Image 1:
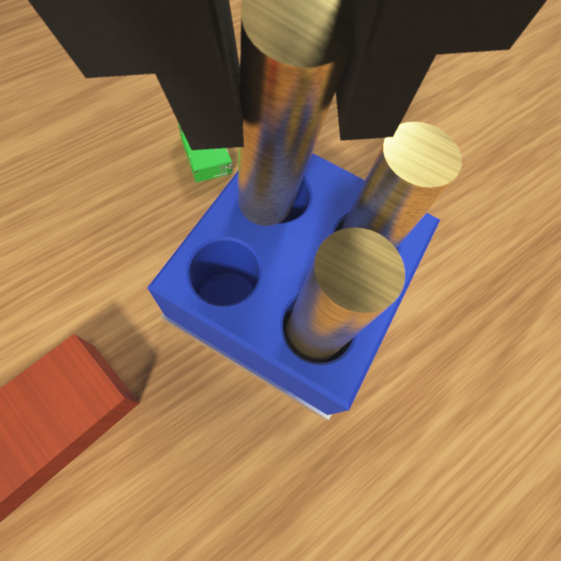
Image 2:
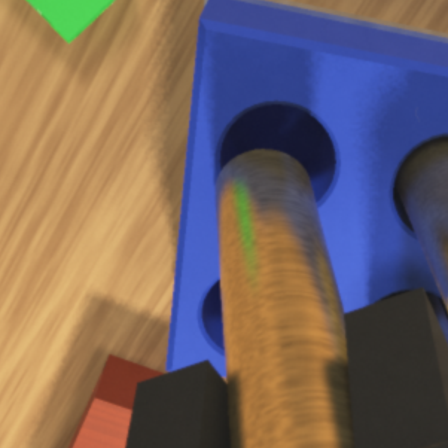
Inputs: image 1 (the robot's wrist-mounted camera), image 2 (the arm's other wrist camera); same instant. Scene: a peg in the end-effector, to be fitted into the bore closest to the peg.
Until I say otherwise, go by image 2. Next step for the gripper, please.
Swing the peg's back end 5° left and 9° closer to the camera, pivoting on its leading end. Move the peg 0.0034 m right and 0.0064 m closer to the camera. Then guide it straight in.
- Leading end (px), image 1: (265, 199)
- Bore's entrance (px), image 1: (278, 193)
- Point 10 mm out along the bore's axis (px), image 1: (280, 179)
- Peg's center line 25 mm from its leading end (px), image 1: (270, 171)
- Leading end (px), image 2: (263, 193)
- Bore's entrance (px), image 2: (278, 163)
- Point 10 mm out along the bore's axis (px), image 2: (279, 178)
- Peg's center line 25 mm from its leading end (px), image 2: (273, 253)
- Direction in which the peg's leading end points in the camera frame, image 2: [-0.18, -0.63, 0.76]
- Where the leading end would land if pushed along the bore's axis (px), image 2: (263, 190)
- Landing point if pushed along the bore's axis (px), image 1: (265, 202)
